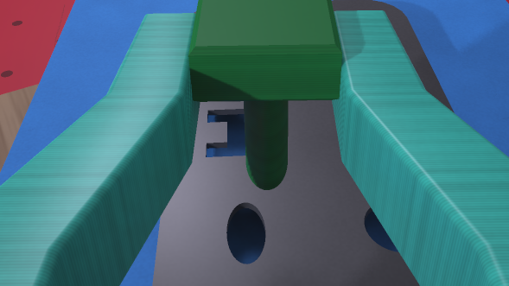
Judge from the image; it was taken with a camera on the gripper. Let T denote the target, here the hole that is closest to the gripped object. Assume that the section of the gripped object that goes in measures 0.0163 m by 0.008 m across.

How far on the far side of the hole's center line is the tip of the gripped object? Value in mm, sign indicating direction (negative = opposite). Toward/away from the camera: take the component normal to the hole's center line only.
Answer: -0.9

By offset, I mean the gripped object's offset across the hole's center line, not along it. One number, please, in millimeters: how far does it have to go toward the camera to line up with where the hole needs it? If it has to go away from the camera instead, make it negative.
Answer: -0.9 mm

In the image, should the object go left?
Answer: Yes

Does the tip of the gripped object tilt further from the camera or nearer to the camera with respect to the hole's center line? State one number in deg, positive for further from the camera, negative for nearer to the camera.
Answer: 0

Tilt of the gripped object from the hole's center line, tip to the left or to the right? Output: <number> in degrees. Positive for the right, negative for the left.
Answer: 0

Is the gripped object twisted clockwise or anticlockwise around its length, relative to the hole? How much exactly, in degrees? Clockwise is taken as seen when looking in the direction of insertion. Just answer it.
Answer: Clockwise, 3°

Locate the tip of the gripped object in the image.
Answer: [266, 159]

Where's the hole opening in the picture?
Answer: [246, 231]

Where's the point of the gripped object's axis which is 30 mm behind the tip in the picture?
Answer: [264, 23]

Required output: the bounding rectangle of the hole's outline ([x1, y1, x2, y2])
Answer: [226, 202, 265, 263]

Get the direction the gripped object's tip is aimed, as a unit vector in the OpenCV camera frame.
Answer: [0.02, 0.84, 0.55]

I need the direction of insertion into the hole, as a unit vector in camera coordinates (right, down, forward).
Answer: [0.02, 0.84, 0.55]

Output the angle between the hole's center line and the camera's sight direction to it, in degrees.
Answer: 41°

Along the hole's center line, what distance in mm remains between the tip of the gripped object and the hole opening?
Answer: 21.2 mm

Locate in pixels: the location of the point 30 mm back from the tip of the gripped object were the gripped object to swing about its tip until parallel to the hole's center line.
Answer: [264, 23]

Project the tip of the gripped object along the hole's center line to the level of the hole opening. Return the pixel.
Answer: [267, 234]
